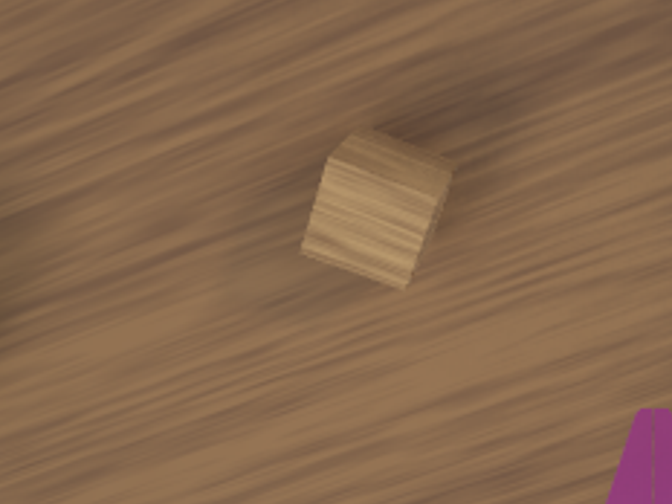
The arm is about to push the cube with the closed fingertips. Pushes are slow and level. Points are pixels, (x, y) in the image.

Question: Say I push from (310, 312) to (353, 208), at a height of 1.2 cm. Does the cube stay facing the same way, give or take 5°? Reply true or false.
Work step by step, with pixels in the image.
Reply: In the image, it goes mostly up.
The center of mass is at (381, 206).
The push's line passes left of the center of mass.
Pushing up, left of the center of mass, turns it clockwise.
Answer: false
